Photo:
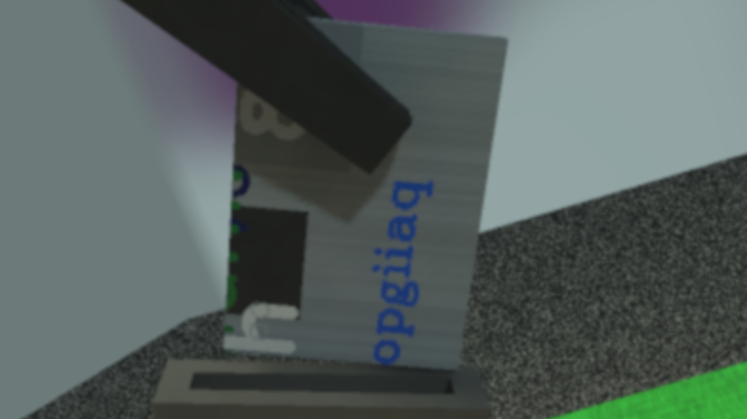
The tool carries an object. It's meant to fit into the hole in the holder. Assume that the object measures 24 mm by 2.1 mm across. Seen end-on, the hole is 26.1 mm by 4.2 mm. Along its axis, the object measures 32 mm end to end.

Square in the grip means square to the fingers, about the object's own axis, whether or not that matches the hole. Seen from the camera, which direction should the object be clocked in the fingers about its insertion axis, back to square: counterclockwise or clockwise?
clockwise
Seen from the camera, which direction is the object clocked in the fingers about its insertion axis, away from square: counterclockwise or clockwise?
counterclockwise
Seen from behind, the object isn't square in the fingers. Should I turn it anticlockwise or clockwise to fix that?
clockwise
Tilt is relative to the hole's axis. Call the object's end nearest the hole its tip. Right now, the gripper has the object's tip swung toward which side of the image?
Left
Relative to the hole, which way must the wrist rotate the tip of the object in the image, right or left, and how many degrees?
Right, 4 degrees
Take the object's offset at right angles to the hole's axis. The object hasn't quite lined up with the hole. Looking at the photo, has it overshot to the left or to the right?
It has overshot to the right.
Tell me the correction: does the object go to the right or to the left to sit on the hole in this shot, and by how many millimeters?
To the left, 2 millimeters
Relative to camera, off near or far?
Far
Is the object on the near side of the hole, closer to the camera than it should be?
No
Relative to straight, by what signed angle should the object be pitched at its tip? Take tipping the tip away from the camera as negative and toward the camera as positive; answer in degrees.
-3°
